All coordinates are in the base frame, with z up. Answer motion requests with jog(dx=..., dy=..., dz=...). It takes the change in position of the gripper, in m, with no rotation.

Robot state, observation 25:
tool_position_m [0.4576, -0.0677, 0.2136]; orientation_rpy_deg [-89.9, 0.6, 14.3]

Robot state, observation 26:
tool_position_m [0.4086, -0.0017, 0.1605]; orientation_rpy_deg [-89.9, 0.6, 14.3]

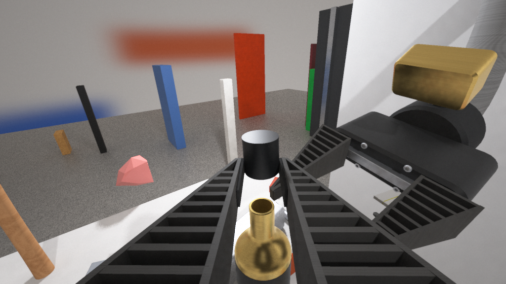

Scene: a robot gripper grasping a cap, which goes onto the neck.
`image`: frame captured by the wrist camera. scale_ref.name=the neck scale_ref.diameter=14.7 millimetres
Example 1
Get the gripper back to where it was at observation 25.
jog(dx=0.0490, dy=-0.0660, dz=0.0531)

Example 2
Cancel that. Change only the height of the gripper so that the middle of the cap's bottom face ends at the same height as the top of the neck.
jog(dx=0.0000, dy=0.0000, dz=-0.0145)

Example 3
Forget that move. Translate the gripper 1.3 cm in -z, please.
jog(dx=0.0000, dy=0.0000, dz=-0.0130)
